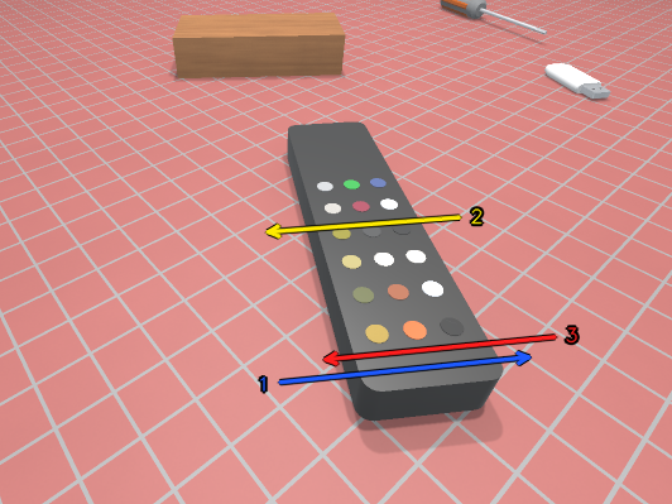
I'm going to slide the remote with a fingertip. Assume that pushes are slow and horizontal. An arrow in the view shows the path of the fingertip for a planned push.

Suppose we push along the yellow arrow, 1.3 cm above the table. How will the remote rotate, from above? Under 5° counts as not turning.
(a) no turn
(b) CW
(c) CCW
b
